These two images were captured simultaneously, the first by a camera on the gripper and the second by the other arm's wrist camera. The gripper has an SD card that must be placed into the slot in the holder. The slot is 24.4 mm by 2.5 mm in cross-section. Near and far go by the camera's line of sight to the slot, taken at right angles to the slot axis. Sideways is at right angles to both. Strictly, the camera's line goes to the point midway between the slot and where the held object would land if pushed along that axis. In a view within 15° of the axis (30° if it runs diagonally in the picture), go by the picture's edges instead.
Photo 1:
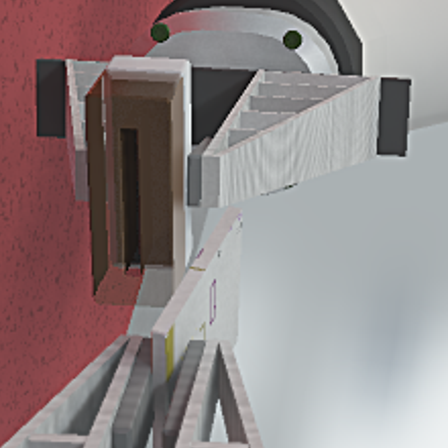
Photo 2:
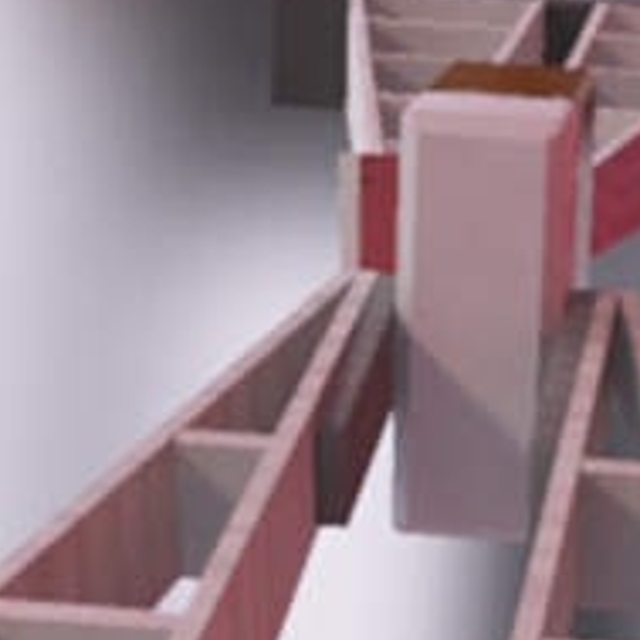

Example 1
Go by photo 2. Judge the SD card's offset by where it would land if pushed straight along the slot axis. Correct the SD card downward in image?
No
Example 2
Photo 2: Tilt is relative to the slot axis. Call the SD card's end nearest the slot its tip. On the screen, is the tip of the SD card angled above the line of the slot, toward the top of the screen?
Yes
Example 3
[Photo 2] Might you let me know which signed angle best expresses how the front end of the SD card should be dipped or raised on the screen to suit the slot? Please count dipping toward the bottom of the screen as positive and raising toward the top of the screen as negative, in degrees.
+10°
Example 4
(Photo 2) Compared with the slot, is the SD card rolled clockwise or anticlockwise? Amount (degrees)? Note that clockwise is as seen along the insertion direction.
clockwise, 3 degrees
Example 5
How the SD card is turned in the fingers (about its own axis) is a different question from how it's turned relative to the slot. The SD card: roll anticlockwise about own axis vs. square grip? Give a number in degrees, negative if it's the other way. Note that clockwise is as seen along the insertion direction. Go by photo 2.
-2
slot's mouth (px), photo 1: [130, 205]
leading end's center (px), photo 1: [233, 274]
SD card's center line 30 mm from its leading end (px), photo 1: [164, 396]
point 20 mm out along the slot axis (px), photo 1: [105, 256]
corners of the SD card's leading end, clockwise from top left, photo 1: [229, 205], [242, 208], [237, 339], [225, 336]
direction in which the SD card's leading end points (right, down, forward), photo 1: [0.22, -0.57, 0.79]
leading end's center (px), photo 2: [348, 280]
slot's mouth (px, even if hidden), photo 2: [515, 257]
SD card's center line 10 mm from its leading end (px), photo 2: [388, 271]
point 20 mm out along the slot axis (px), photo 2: [543, 204]
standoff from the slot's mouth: 10.2 mm
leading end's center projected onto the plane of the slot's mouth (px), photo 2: [324, 311]
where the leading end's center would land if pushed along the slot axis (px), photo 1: [240, 248]
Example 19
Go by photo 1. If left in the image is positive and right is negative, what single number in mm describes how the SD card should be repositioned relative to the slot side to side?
+18.2 mm
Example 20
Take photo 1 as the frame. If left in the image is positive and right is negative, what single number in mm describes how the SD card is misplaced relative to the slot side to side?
-18.2 mm
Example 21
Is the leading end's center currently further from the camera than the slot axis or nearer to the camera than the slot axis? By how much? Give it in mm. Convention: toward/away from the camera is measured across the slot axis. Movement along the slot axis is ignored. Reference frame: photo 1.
further, 0.5 mm
